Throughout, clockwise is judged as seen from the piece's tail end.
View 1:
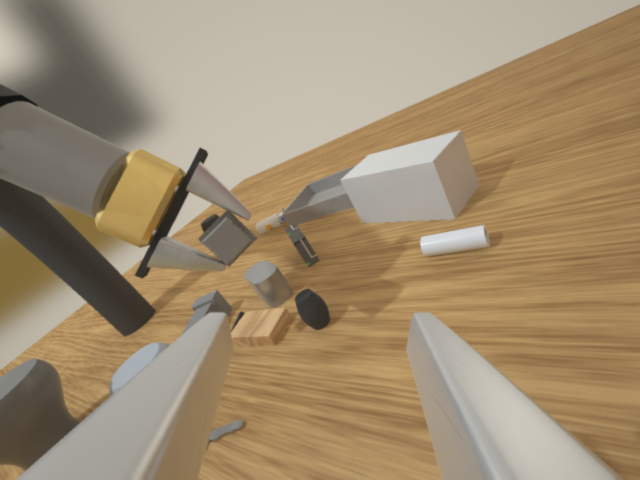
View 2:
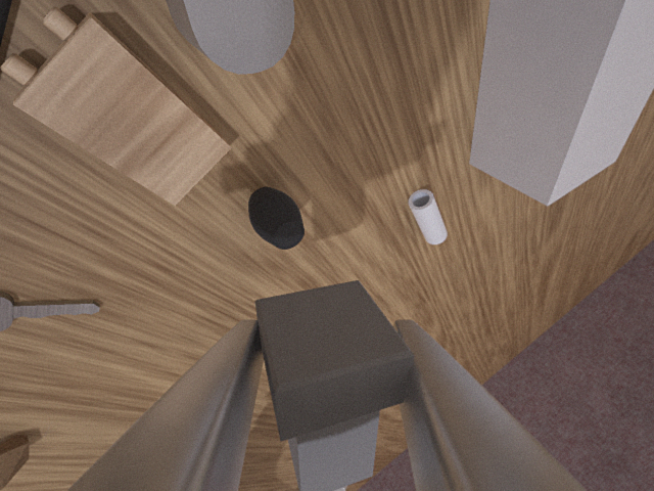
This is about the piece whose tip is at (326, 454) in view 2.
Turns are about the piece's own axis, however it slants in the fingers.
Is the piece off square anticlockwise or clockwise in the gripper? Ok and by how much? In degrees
anticlockwise, 18°
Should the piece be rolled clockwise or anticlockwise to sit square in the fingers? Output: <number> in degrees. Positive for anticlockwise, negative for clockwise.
-18
